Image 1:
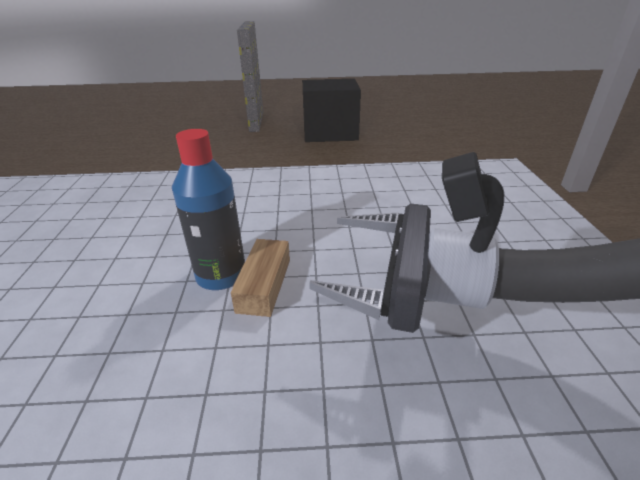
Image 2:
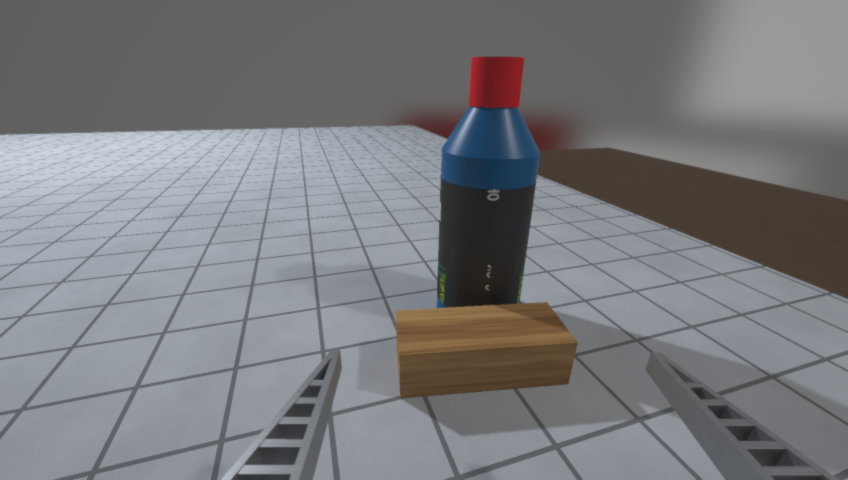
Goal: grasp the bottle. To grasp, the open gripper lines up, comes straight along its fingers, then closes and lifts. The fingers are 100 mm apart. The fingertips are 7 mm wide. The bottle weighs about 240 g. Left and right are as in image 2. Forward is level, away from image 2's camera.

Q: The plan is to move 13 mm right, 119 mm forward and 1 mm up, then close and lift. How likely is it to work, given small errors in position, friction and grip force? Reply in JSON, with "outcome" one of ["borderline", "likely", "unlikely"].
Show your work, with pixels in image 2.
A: Open fingertips: (402, 224) and (563, 226)
Their height above the table: 68 mm
Way in: clear.
The fingers overlap it by 22 mm from their tips.
Width at the pads: 54 mm
Once gripped, the pads press on it about 15° from head-on.
Weight: about 240 g
Center of mass: (483, 222)
The pads can hold that.
Answer: {"outcome": "likely"}

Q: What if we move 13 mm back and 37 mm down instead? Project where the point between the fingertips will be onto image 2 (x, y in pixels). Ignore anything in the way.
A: (492, 475)

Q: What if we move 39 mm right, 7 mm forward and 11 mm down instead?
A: (599, 372)

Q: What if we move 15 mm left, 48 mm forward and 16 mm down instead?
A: (440, 315)

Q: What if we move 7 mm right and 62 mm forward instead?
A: (487, 269)
